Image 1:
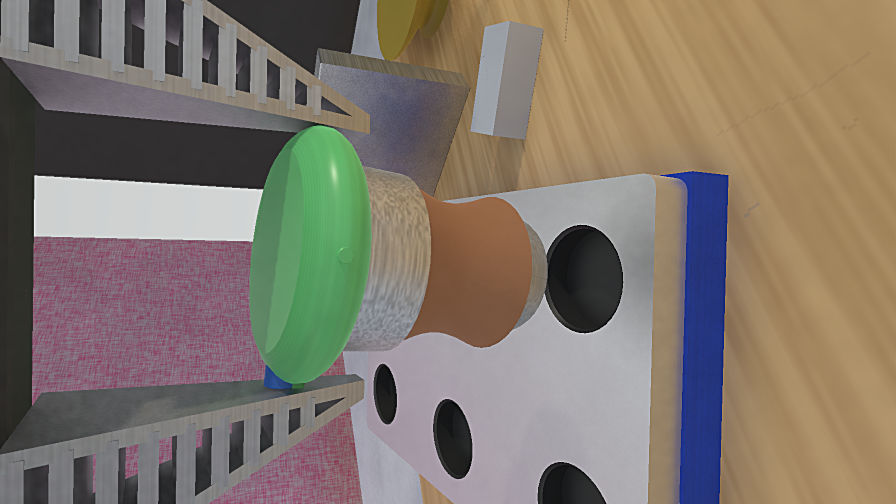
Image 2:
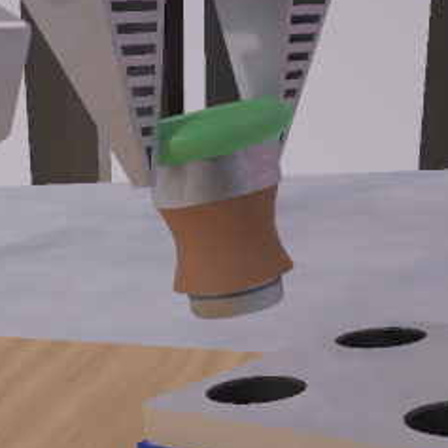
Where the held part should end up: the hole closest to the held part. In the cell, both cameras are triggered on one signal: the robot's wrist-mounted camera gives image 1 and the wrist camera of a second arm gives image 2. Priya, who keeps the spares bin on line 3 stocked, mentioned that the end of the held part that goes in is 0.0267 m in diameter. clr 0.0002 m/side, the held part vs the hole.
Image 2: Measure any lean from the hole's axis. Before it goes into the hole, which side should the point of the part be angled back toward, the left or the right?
It should be angled back toward the left.

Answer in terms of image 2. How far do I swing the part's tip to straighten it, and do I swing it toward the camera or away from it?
3°, toward the camera

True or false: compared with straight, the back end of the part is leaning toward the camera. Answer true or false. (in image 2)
true

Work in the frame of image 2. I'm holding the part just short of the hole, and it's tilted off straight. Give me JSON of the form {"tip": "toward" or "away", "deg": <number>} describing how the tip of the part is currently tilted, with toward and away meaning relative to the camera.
{"tip": "away", "deg": 3}

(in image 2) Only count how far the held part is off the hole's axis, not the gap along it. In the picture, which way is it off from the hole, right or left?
left

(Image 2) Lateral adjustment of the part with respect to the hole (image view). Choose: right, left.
Right

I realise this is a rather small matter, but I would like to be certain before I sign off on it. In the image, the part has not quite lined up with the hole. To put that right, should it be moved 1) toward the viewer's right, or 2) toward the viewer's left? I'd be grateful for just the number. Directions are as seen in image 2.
1
